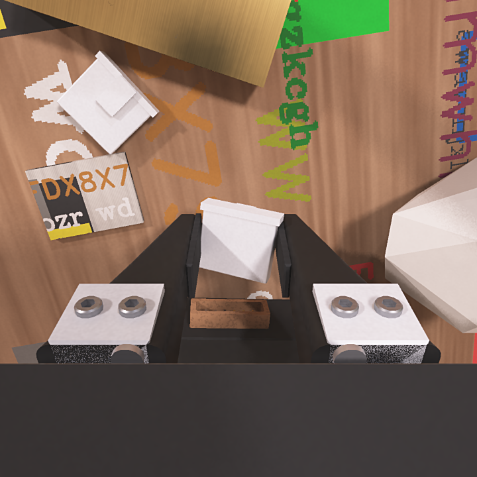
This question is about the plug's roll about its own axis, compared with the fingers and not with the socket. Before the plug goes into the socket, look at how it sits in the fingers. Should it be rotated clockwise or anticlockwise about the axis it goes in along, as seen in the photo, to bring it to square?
It should be rotated anticlockwise.
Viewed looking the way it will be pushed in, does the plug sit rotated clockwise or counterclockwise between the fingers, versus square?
clockwise
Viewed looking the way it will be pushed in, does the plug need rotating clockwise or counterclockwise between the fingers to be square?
counterclockwise
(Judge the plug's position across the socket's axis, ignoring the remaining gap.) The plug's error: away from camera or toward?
Toward the camera.
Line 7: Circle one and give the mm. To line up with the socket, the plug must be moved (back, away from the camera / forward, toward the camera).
Back, away from the camera, 4.9 mm
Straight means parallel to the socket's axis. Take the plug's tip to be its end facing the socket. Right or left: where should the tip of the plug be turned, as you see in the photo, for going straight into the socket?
right
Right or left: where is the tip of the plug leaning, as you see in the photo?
left
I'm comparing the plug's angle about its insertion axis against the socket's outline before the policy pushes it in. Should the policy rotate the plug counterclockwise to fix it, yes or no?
Yes.
